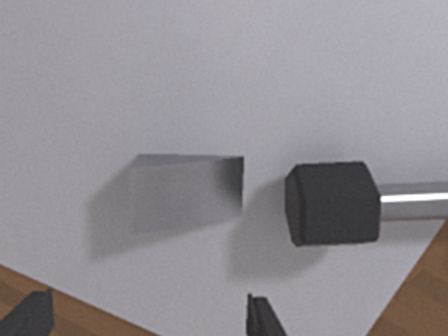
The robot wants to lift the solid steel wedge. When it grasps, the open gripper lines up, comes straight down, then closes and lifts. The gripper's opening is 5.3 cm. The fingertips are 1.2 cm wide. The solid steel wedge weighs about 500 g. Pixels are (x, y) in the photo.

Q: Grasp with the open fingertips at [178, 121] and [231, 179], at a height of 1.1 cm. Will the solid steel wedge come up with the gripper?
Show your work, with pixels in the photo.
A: Way in: clear.
The fingers overlap it by 0.6 cm from their tips.
They meet a corner or a slope.
That's too steep for friction to hold.
Answer: No
